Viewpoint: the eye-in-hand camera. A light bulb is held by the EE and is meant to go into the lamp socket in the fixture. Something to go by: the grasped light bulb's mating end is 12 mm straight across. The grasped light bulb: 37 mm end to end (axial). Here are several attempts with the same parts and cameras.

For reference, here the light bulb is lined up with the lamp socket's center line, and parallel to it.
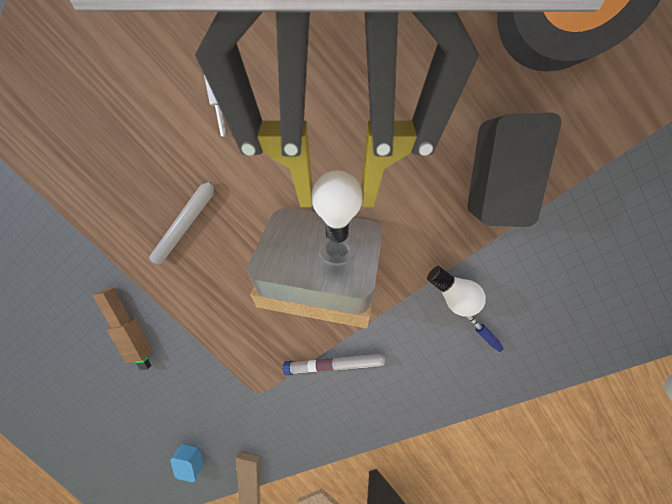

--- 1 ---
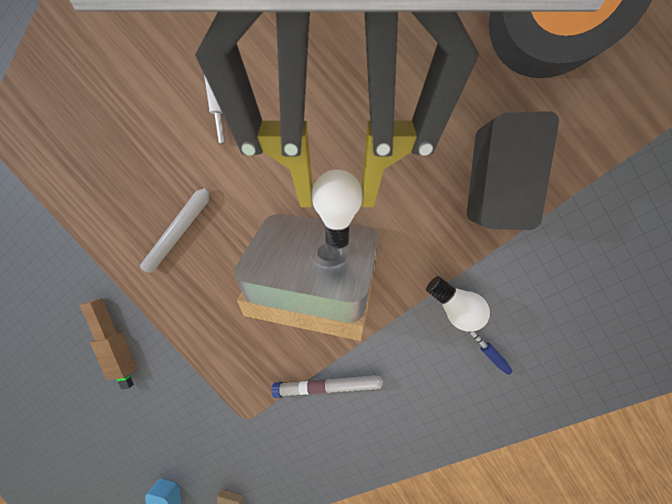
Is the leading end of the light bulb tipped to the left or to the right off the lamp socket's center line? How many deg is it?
0 degrees
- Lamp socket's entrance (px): (329, 251)
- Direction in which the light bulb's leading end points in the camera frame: [0.00, 0.77, 0.64]

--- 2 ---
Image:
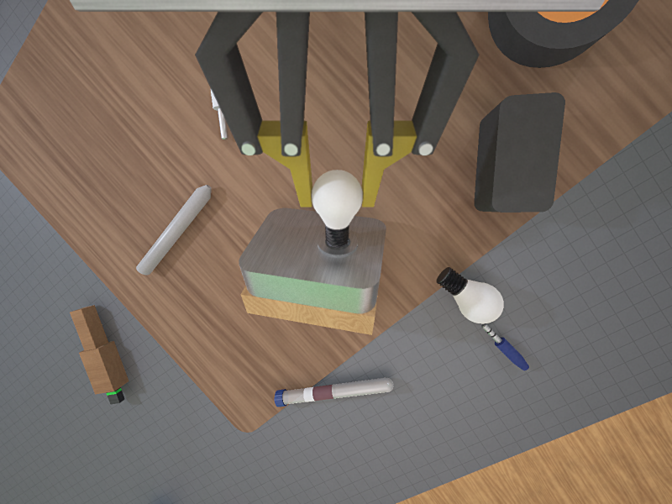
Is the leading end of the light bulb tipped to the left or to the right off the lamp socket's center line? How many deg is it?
0 degrees
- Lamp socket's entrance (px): (337, 241)
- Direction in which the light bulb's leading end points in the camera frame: [0.00, 0.73, 0.68]

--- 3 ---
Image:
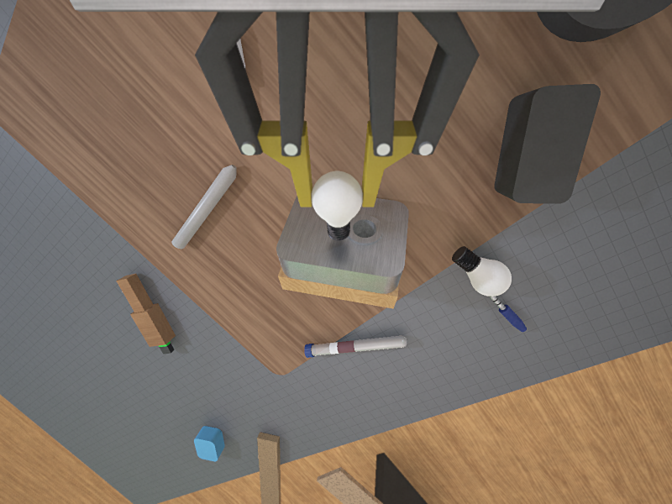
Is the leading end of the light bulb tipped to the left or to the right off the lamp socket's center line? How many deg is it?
1 degree right
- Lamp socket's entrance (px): (364, 228)
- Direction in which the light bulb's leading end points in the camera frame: [0.04, 0.53, 0.85]

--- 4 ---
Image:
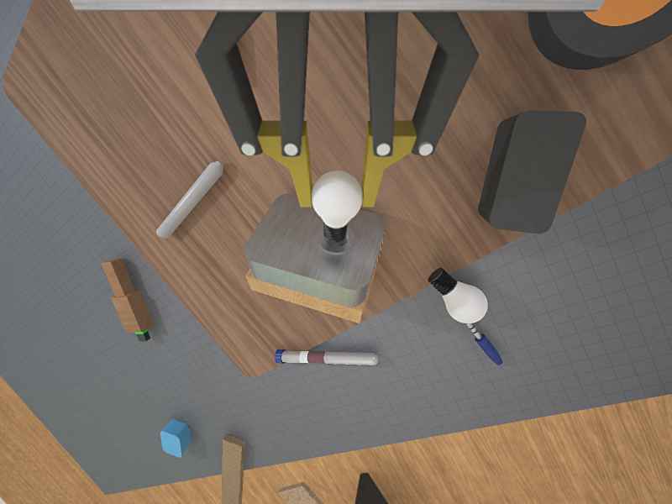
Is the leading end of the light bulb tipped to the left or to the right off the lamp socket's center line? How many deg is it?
1 degree left
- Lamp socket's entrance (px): (336, 237)
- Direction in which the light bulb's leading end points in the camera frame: [-0.04, 0.59, 0.81]

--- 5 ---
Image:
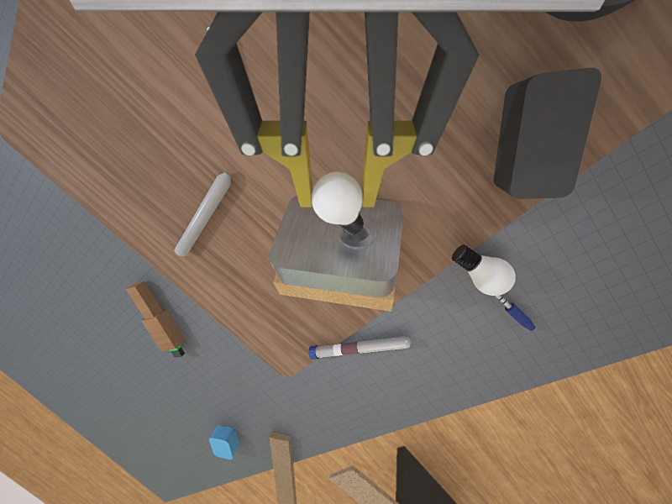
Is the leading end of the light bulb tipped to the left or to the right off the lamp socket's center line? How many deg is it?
15 degrees right
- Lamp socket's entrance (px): (357, 231)
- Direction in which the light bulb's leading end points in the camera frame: [0.33, 0.37, 0.87]

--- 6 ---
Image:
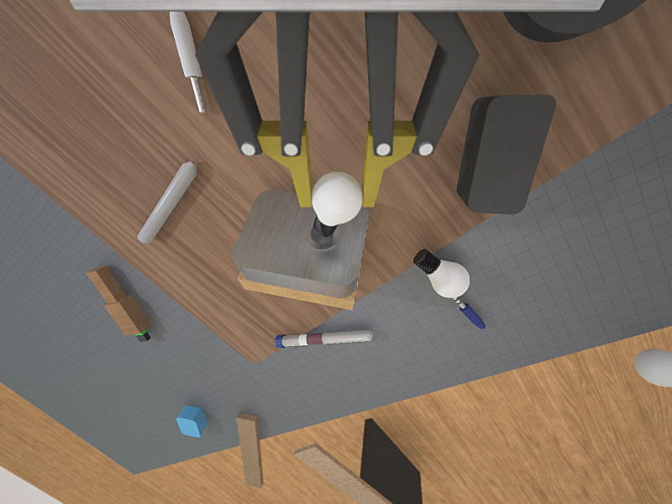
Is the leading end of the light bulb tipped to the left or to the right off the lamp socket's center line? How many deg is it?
15 degrees left
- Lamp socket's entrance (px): (322, 233)
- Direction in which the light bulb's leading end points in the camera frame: [-0.27, 0.43, 0.86]

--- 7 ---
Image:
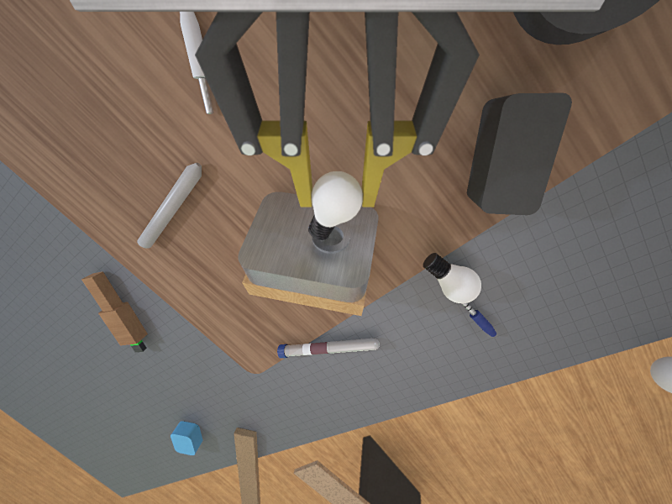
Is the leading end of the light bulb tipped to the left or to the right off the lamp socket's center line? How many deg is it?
21 degrees left
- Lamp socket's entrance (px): (331, 235)
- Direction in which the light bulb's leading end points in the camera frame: [-0.37, 0.52, 0.77]
